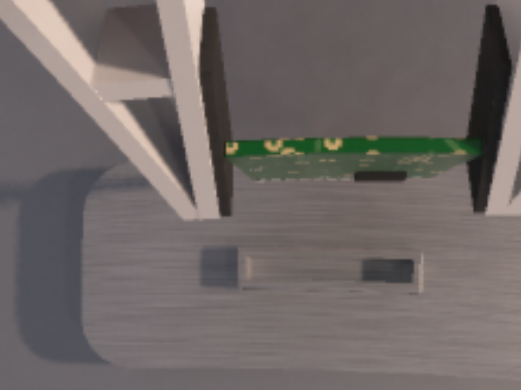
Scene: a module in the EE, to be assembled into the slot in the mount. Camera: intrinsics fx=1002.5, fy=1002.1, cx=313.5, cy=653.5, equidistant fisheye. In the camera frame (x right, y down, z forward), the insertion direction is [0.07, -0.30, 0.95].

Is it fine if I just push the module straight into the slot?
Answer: No. Swing the module's tail end 4° left and 6° up in the image, pivoting on its lower end. Twist it 3° clockwise, as seen from its tail end. Move the module 3.0 mm left and 12.7 mm down in the image. Then guide it straight in.
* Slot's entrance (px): (329, 268)
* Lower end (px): (341, 173)
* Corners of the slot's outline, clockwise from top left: (246, 255), (413, 259), (412, 283), (246, 279)
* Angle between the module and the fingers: 40°
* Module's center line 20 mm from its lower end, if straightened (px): (334, 147)
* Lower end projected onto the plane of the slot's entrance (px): (347, 193)
